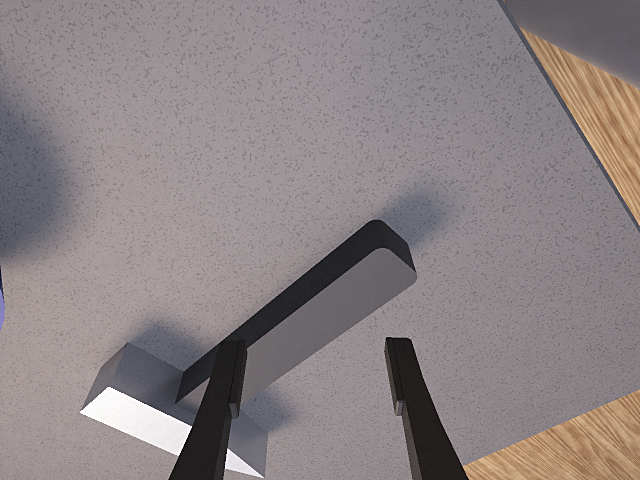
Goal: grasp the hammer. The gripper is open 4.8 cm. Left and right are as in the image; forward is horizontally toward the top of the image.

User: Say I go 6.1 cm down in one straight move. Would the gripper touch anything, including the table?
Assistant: Yes.
